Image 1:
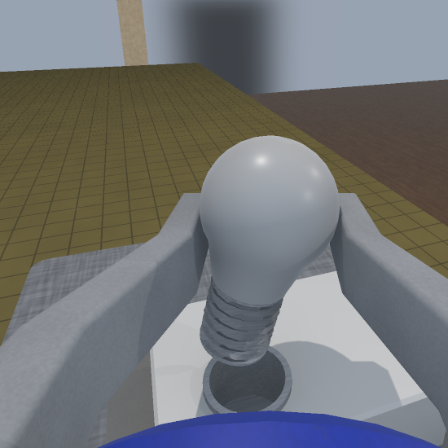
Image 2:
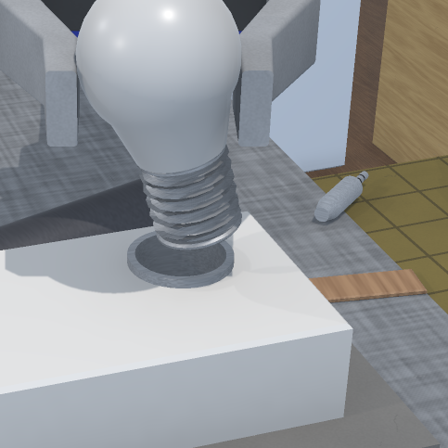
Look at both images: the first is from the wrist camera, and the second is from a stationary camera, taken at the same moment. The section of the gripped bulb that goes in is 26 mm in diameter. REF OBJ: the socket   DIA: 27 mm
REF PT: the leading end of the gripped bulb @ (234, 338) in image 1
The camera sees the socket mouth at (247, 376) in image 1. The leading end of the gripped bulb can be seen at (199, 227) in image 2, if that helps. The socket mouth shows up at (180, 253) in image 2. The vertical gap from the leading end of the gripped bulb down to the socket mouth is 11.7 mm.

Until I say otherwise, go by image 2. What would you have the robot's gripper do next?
Swing the gripped bulb's top 13.4 degrees to the right and 3.4 degrees away from the viewer, pivoting on its bottom. Shift the gripped bulb 5.2 mm to the left and 5.4 mm away from the viewer. Then slide it straight in.
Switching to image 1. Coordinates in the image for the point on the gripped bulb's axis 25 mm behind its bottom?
(249, 280)
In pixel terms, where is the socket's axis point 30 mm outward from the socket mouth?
(245, 309)
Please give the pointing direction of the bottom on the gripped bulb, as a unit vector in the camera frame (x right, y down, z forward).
[-0.24, 0.92, 0.30]
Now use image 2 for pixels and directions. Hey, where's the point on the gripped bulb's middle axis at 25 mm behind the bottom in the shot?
(181, 151)
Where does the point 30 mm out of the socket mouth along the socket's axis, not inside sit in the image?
(183, 160)
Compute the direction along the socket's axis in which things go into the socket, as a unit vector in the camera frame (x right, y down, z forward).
[0.01, 0.84, 0.55]
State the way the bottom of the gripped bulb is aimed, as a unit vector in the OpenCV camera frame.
[0.24, 0.79, 0.57]
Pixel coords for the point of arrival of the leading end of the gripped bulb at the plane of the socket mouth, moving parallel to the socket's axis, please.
(198, 263)
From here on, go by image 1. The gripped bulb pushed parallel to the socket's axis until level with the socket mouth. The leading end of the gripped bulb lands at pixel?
(235, 363)
